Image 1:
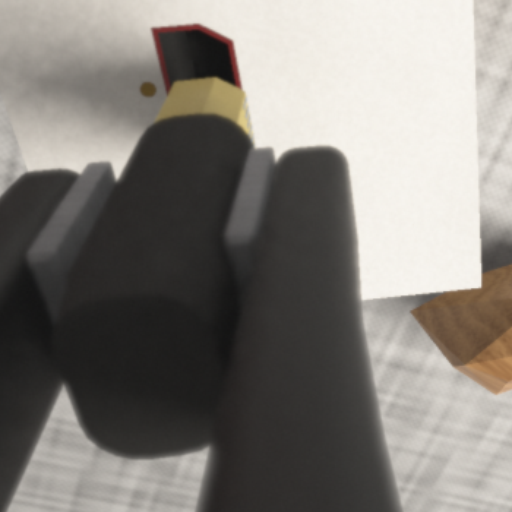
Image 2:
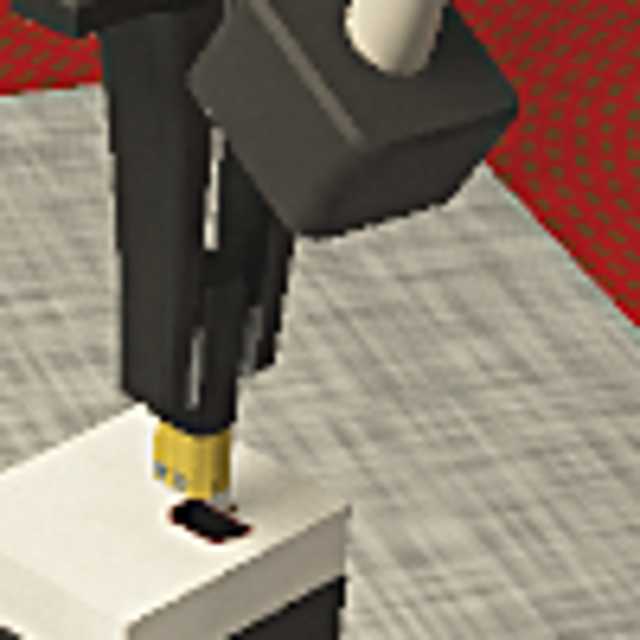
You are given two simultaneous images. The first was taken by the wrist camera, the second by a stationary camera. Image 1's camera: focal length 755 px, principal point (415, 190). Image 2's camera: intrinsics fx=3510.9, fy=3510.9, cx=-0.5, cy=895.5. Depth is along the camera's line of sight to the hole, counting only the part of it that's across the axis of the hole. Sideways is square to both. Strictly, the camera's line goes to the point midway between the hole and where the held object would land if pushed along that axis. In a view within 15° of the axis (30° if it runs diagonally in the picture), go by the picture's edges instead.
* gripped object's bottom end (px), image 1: (220, 131)
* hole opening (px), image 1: (203, 84)
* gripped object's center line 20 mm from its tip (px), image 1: (196, 211)
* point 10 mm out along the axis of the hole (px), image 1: (189, 114)
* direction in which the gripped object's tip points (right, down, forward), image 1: [-0.11, -0.46, 0.88]
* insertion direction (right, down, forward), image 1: [-0.08, -0.48, 0.87]
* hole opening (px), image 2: (206, 522)
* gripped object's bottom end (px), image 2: (186, 481)
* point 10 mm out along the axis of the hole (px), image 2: (210, 475)
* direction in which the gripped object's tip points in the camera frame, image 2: [-0.03, 0.76, 0.65]
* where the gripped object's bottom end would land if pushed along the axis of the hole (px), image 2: (183, 520)
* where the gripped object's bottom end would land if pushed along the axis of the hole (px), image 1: (229, 105)
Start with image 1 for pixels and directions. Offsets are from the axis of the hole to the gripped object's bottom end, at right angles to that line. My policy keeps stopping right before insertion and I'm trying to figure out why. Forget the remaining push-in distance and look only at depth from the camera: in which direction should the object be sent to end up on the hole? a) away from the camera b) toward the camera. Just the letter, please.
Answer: b
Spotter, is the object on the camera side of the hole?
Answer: No
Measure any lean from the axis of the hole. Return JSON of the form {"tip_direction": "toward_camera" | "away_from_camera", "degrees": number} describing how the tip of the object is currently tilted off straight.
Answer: {"tip_direction": "away_from_camera", "degrees": 2}
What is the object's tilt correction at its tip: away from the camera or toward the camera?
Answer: The tip needs 2° toward the camera.
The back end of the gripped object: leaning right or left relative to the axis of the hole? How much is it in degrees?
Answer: 1° right
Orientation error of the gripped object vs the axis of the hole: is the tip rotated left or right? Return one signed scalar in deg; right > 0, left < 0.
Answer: -1
